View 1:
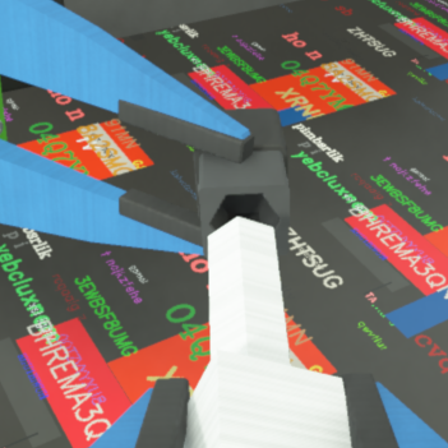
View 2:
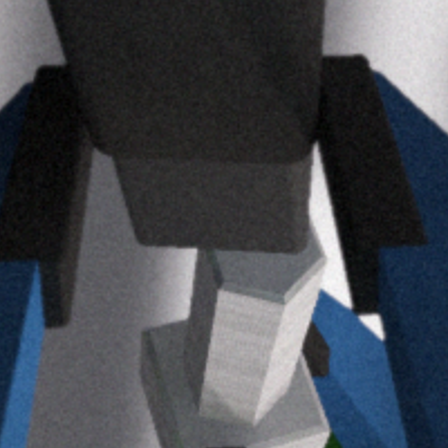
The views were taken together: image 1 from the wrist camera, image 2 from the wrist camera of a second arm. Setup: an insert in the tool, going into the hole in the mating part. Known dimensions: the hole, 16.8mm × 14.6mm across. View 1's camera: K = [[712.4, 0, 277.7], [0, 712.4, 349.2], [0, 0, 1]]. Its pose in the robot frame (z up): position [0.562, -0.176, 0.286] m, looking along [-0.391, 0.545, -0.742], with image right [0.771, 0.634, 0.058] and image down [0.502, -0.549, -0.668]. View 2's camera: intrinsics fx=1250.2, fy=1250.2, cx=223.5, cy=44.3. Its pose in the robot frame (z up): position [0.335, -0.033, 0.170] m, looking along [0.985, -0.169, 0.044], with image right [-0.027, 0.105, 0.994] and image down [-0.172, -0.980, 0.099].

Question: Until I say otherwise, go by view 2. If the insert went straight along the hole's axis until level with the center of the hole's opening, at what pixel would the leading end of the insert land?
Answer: x=256, y=175
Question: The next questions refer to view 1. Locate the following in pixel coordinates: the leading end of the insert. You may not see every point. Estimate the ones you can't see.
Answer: x=243, y=244
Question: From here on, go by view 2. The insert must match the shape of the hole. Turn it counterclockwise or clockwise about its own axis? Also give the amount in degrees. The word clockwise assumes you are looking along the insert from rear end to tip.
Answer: counterclockwise, 23 degrees
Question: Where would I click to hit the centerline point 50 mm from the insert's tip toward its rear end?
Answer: x=231, y=390
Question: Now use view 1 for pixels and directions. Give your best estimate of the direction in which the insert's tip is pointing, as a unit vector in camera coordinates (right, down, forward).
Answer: [-0.08, -0.73, 0.68]
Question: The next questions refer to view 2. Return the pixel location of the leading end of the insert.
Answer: x=264, y=242
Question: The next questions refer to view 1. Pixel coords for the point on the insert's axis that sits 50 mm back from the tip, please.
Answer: x=256, y=425
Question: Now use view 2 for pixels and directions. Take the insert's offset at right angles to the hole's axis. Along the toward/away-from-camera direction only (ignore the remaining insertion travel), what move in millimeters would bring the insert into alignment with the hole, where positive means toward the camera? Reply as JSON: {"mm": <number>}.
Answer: {"mm": -1.7}
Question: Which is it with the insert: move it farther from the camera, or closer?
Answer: Move it farther from the camera, 1.7 mm.
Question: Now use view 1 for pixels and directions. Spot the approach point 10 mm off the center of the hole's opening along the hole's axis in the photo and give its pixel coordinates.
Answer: x=247, y=243
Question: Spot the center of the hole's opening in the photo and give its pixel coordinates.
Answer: x=245, y=222
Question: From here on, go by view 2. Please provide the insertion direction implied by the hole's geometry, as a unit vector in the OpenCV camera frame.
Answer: [-0.09, -0.60, -0.79]
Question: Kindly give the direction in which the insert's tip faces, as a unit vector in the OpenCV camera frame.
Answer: [0.08, -0.59, -0.81]
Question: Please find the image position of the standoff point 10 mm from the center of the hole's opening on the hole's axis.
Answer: x=235, y=209
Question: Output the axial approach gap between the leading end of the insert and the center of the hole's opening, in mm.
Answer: 16.0 mm
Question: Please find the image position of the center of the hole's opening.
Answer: x=229, y=166
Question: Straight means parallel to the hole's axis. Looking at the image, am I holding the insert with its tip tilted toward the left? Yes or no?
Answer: No
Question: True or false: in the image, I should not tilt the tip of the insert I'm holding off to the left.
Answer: False
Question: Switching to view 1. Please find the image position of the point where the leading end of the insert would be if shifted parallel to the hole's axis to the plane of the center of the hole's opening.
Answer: x=240, y=211
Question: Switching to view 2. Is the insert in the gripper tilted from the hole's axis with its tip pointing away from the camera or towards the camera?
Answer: towards
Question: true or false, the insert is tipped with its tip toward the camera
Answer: true
